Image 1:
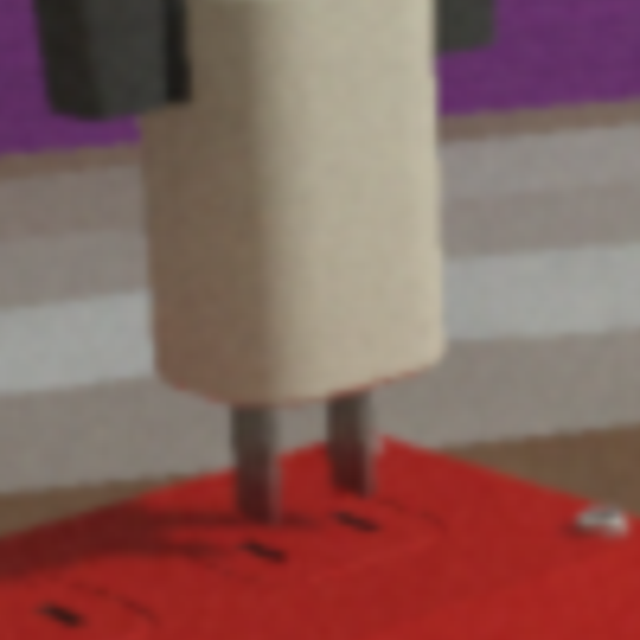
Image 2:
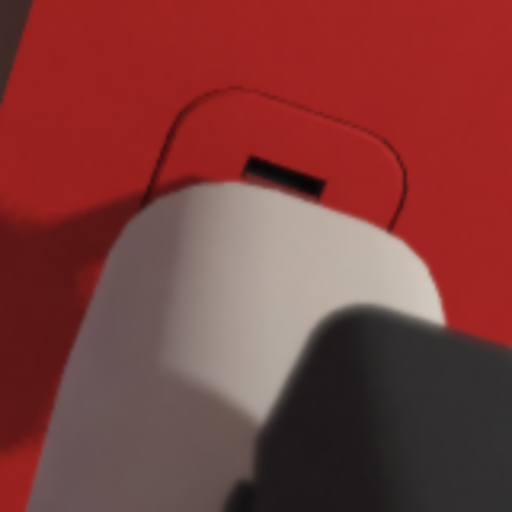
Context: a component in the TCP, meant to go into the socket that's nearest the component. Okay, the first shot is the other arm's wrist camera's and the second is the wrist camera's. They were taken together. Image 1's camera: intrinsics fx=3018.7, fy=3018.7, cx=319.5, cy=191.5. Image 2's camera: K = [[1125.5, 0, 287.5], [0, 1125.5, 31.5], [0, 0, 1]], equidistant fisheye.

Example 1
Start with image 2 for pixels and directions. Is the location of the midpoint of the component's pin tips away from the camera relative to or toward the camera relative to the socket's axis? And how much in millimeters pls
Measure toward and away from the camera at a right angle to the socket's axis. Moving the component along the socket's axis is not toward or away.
0.5 mm toward
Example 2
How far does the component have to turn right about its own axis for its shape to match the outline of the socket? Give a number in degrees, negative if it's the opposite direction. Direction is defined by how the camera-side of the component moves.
-1
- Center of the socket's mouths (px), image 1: (309, 536)
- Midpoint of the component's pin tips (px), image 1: (306, 507)
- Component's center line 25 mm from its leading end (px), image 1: (295, 281)
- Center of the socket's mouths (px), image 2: (257, 238)
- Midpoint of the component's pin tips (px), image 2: (250, 251)
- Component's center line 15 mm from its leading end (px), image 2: (244, 356)
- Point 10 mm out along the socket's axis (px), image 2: (254, 302)
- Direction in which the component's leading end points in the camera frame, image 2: [0.00, -0.34, 0.94]
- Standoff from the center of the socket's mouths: 3.0 mm
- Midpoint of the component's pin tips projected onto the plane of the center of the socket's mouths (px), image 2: (251, 233)
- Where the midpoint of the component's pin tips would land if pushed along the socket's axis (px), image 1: (307, 534)
